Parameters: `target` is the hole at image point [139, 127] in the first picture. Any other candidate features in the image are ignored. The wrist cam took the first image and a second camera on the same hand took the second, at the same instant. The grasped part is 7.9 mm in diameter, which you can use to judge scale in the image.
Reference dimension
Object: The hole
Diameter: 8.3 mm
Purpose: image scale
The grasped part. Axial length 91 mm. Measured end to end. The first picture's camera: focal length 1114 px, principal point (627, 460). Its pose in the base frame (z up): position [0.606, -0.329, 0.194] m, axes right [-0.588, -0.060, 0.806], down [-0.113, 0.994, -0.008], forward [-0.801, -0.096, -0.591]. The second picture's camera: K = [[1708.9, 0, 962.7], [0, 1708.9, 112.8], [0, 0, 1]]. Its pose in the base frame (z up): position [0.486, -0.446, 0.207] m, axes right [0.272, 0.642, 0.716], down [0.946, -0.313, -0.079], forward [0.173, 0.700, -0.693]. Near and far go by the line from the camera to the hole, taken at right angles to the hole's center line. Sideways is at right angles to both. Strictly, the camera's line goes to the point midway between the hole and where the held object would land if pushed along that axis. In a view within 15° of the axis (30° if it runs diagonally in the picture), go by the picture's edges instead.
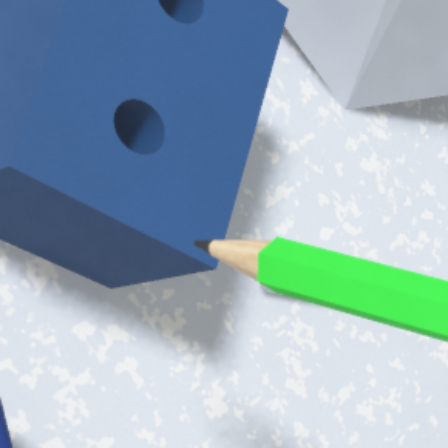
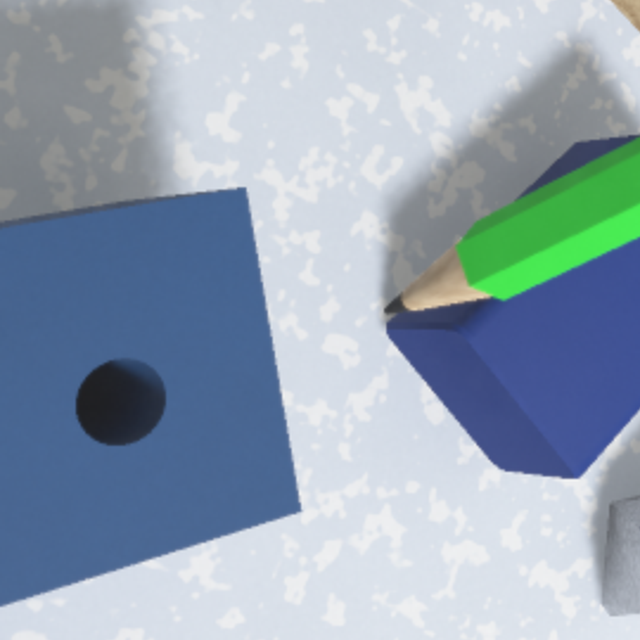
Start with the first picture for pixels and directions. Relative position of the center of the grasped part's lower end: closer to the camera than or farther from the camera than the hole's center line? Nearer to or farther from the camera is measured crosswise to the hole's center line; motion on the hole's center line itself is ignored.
Closer

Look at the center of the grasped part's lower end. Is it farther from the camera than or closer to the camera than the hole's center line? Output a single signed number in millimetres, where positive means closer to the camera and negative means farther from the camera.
9.6

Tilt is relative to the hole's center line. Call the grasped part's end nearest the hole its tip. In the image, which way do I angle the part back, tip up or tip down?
Tip down

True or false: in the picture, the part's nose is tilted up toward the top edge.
True

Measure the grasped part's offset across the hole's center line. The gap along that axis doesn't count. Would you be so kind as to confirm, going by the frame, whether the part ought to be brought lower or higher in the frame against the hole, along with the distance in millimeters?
Higher, 17.7 mm

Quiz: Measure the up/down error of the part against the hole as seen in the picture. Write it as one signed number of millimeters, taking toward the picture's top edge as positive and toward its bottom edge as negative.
-17.7 mm

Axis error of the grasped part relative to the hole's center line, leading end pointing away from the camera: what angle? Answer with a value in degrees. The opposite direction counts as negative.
-3

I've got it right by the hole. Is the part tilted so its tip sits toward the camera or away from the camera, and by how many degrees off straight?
Tip toward the camera, 3°
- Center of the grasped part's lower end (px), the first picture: (196, 242)
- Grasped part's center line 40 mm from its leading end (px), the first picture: (416, 303)
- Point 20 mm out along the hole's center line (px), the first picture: (216, 101)
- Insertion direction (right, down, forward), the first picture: [-0.81, 0.01, 0.59]
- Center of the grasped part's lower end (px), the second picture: (387, 310)
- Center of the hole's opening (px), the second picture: (121, 402)
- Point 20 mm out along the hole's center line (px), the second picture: (206, 410)
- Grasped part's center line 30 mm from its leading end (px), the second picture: (594, 209)
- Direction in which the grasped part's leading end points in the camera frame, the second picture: [-0.78, 0.36, 0.51]
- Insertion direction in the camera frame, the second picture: [-0.72, 0.08, 0.69]
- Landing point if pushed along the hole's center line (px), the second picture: (309, 310)
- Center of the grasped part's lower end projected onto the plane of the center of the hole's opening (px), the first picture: (131, 256)

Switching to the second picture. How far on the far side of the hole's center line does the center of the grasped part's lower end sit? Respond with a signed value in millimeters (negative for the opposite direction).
17.6

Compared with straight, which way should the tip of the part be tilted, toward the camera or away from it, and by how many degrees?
Away from the camera, 8°

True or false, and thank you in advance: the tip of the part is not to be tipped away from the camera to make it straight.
False
